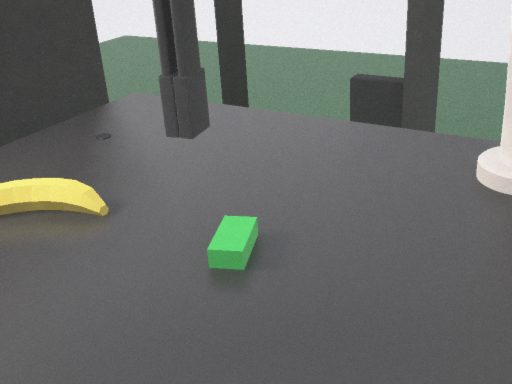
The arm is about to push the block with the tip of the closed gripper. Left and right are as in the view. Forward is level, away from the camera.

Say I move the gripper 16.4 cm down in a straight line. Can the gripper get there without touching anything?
No.
